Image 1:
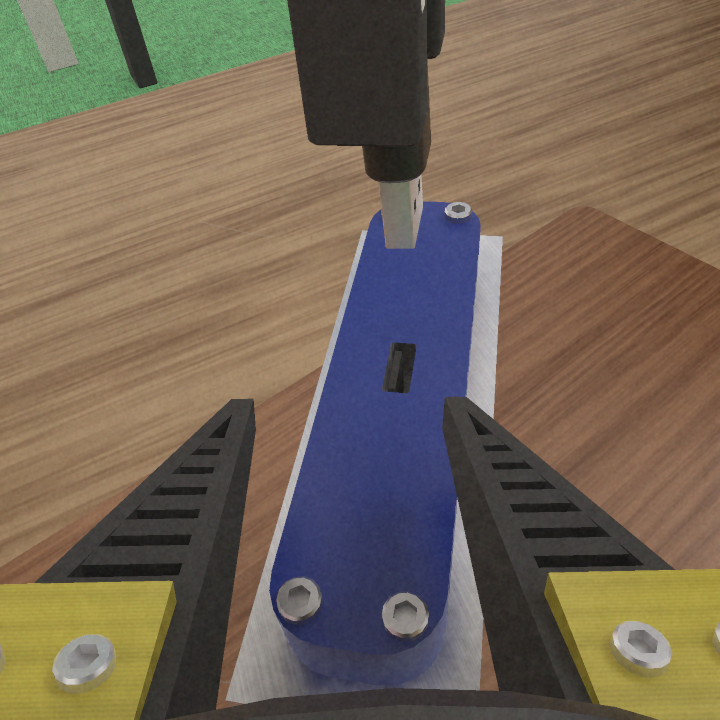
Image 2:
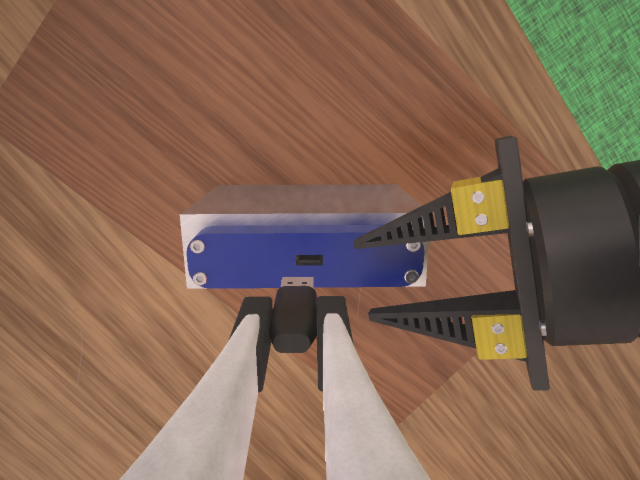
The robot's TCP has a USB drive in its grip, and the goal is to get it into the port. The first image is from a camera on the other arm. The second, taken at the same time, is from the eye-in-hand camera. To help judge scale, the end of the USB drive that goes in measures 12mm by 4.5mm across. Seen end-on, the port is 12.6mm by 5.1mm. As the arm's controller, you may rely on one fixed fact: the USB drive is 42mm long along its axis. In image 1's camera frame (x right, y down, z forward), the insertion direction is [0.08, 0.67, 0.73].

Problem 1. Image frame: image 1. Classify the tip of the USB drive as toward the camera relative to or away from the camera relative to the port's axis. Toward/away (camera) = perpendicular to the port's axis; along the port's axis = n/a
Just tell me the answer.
Away
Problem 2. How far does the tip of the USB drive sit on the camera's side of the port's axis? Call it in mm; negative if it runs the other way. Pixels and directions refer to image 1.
-3.9
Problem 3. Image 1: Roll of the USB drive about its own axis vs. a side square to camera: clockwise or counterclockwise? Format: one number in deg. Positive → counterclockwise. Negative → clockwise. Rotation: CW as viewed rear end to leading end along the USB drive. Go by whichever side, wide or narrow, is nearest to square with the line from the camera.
-10
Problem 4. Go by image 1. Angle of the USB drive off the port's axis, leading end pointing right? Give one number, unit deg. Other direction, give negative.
+3
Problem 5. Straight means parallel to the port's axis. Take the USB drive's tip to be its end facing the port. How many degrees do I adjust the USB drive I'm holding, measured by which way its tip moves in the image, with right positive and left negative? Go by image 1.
-3°
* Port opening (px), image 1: (399, 366)
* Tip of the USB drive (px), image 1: (405, 227)
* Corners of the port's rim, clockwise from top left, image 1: (391, 342), (417, 344), (408, 393), (381, 391)
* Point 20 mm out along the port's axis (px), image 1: (395, 286)
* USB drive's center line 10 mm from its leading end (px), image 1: (400, 170)
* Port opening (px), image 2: (309, 260)
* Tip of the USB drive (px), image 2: (298, 281)
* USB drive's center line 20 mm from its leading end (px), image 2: (295, 306)
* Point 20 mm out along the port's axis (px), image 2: (308, 276)
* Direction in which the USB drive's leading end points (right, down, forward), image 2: [0.00, -0.33, 0.94]
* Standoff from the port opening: 29.1 mm
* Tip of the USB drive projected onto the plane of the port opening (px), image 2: (300, 257)
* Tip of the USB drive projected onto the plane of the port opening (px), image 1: (409, 351)
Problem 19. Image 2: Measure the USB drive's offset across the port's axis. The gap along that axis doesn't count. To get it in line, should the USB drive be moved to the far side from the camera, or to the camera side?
To the far side from the camera, 1.1 mm.
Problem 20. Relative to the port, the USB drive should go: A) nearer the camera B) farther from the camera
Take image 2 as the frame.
B
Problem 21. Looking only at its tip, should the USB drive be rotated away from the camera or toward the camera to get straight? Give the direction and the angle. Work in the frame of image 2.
Away from the camera, 3°
